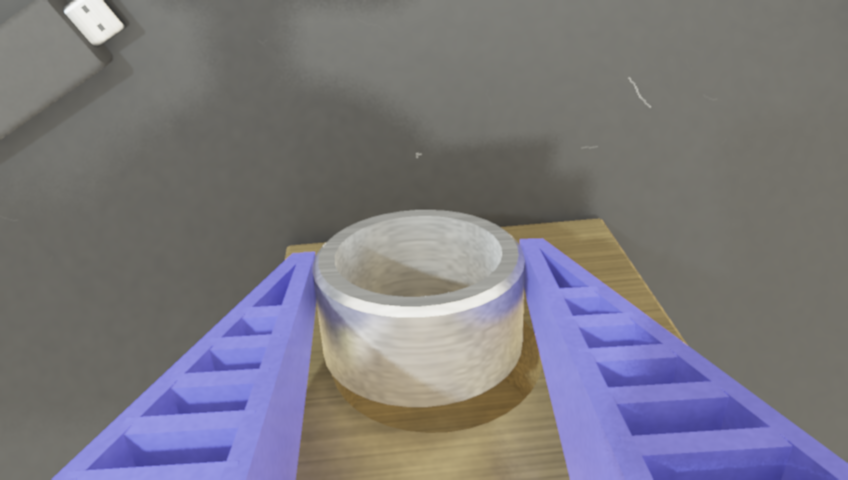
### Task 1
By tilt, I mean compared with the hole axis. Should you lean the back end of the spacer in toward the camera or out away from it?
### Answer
toward
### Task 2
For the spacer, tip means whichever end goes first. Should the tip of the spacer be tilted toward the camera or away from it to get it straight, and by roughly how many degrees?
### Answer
Away from the camera, 3°
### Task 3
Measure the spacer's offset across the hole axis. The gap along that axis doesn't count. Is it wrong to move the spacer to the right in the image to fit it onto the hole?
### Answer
No
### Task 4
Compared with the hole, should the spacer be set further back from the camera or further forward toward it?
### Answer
Further forward
